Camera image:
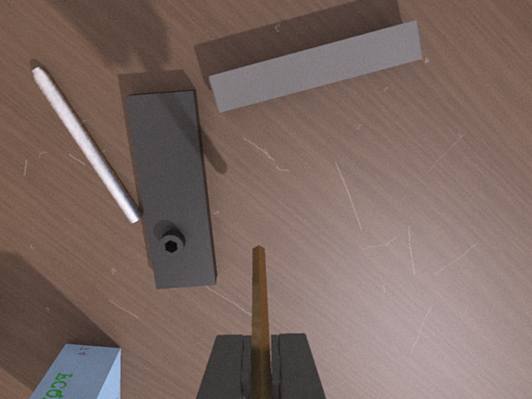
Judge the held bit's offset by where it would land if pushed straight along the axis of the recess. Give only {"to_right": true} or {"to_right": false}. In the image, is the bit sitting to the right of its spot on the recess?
{"to_right": true}

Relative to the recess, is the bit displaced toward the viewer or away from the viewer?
Toward the viewer
